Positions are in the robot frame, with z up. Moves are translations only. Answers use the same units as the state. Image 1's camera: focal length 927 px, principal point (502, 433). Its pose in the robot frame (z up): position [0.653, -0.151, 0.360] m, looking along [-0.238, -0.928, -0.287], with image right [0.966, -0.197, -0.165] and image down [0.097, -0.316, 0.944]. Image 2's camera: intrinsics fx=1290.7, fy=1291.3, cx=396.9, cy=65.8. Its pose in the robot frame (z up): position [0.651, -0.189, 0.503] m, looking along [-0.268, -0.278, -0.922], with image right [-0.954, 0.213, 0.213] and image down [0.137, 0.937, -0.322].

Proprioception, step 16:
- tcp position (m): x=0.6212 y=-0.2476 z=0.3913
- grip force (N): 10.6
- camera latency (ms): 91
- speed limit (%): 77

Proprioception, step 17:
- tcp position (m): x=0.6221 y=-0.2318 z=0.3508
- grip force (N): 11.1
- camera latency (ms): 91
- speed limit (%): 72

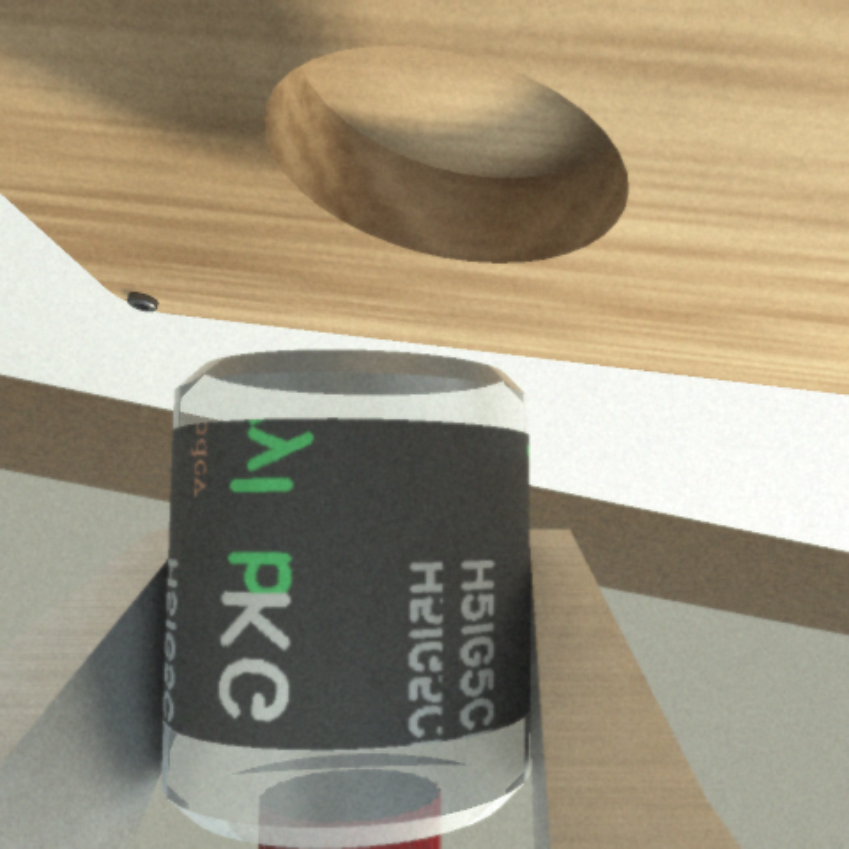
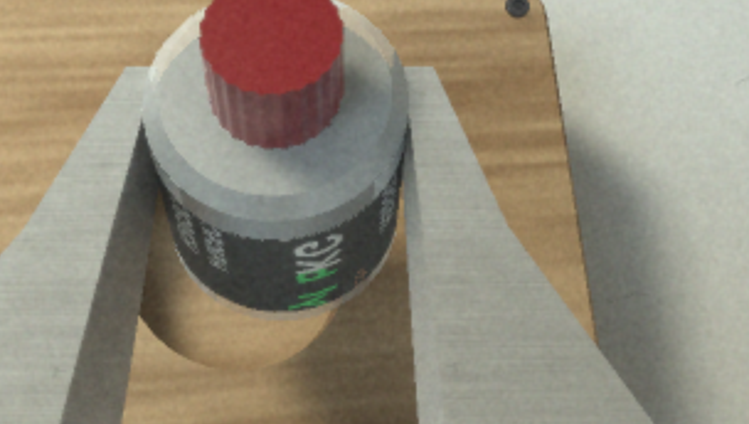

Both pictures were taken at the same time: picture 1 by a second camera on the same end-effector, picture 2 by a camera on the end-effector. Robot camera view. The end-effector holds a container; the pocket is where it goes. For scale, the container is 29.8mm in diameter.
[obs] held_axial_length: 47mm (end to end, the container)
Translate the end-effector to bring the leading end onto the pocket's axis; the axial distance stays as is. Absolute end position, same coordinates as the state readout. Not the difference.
x=0.6264 y=-0.2316 z=0.3508
